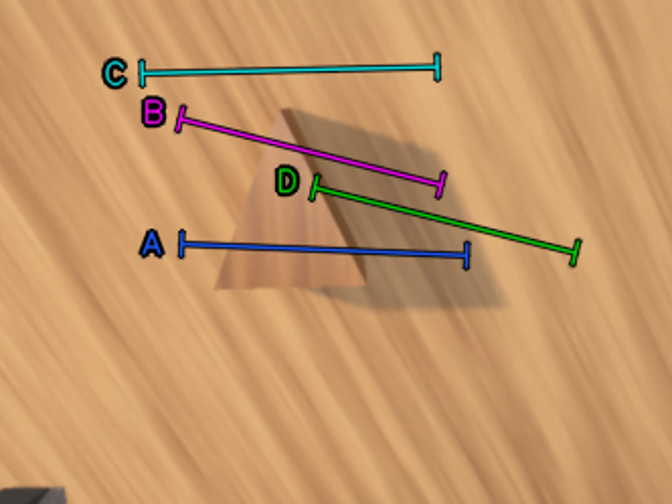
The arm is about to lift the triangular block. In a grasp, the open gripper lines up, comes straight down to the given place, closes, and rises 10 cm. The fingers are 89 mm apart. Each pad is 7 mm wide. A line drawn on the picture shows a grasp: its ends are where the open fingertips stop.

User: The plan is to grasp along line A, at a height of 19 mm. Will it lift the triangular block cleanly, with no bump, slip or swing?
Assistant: Yes.
